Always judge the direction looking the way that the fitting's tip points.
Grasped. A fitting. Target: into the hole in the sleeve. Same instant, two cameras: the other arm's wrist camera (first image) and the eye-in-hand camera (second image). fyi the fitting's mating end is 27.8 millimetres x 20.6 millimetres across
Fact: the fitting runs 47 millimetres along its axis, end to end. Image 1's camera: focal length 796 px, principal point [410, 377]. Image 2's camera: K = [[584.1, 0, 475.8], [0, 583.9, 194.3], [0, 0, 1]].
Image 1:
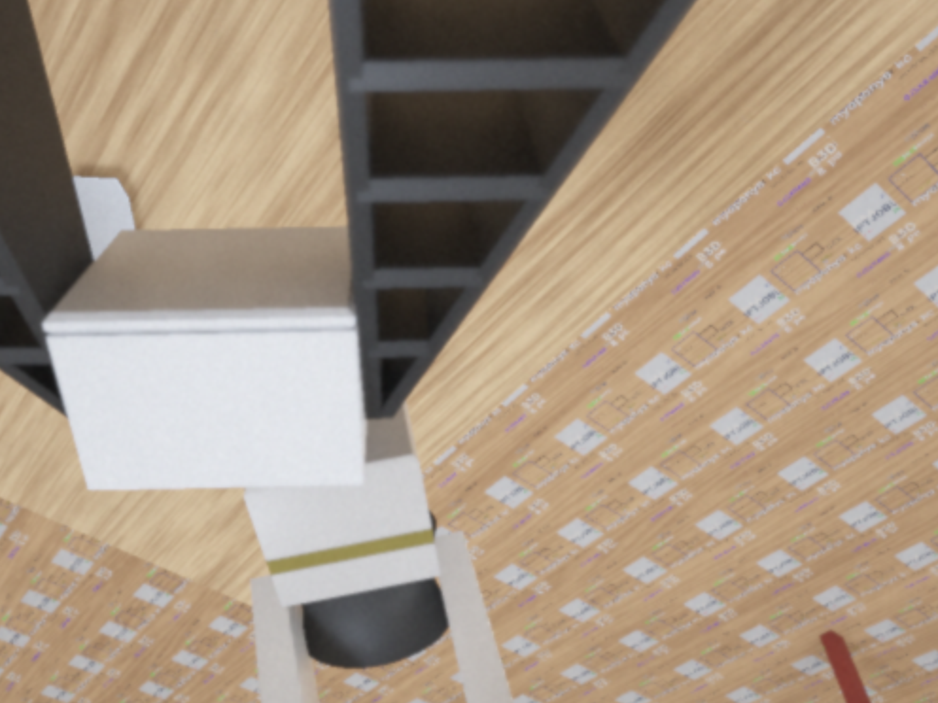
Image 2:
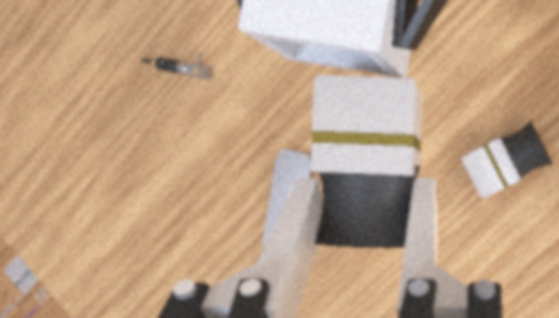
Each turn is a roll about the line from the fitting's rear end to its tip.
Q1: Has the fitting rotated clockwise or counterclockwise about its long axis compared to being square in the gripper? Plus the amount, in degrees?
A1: 0°
